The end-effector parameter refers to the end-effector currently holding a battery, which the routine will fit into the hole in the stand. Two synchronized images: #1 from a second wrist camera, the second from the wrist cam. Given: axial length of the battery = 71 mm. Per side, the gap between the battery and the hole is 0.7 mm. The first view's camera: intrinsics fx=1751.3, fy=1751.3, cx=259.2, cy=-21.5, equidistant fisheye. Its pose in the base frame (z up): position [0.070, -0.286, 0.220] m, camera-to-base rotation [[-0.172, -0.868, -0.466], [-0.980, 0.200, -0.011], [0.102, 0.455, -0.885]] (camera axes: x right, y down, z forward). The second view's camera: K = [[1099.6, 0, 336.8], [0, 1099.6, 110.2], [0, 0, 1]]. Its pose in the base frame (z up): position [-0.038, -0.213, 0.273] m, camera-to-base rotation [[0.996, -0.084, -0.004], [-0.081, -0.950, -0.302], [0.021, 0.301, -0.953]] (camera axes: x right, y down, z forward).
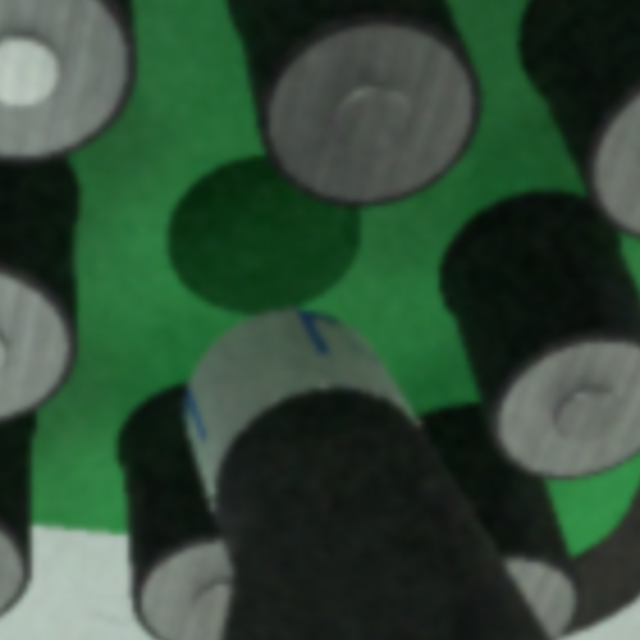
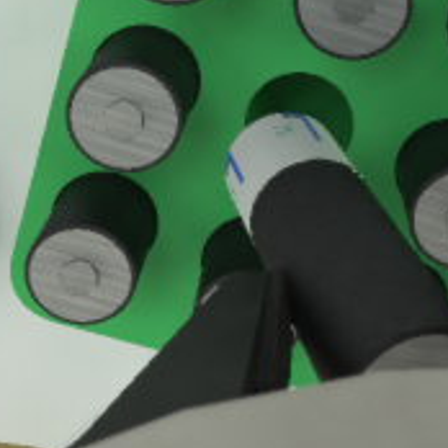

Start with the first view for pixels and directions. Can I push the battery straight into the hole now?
Not yet. Swing the battery's rear end 6° left and 16° away from the camera, pivoting on its tip. Shift the battery 1 mm right and 3 mm towards the camera. Then push it straight in.
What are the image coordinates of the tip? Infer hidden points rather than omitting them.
(286, 402)
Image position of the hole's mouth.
(264, 237)
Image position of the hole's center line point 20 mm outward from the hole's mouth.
(284, 348)
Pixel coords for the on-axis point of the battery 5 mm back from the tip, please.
(295, 422)
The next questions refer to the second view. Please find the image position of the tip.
(281, 164)
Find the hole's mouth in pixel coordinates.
(299, 125)
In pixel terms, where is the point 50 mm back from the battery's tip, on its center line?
(369, 313)
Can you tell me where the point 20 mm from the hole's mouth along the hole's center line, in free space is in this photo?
(298, 158)
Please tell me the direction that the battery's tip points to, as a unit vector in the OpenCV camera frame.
[-0.30, -0.38, 0.88]
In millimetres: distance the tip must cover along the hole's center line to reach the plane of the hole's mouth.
25 mm
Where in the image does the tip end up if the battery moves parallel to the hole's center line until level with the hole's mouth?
(284, 121)
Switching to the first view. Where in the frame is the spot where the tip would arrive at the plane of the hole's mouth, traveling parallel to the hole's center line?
(261, 259)
